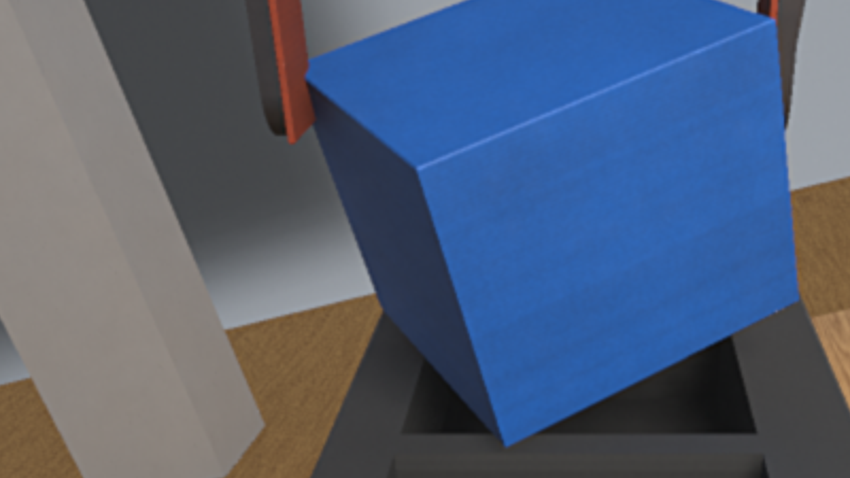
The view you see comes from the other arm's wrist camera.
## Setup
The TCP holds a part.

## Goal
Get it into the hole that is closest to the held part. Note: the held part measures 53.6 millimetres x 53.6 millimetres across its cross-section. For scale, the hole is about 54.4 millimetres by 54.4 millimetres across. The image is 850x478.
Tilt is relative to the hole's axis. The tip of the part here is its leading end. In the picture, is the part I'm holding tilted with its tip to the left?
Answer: No
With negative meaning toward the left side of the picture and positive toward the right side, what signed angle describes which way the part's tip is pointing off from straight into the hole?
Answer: +11.2°
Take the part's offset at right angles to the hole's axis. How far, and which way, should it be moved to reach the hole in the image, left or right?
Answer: 1 mm right
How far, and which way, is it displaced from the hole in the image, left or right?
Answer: 1 mm left
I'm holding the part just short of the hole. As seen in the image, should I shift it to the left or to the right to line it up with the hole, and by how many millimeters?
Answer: To the right, 1 mm
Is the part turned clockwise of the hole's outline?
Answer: No.
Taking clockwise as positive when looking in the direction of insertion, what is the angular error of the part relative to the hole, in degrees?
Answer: -28.4°
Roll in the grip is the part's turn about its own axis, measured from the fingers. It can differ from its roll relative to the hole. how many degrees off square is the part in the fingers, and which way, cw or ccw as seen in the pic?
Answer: 29.4° ccw
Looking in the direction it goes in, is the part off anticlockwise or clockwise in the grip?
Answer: anticlockwise
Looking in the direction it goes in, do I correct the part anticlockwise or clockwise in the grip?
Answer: clockwise
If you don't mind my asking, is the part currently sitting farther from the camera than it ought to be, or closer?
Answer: farther
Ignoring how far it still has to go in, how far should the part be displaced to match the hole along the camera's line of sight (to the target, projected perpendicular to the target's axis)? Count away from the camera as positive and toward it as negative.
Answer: -3 mm
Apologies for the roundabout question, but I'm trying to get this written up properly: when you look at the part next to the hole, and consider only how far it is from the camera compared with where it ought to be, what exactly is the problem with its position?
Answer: It's too far from the camera
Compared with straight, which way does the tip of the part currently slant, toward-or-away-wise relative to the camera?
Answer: Away from the camera
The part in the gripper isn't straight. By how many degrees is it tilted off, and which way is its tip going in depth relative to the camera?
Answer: 10.1°, tip away from the camera
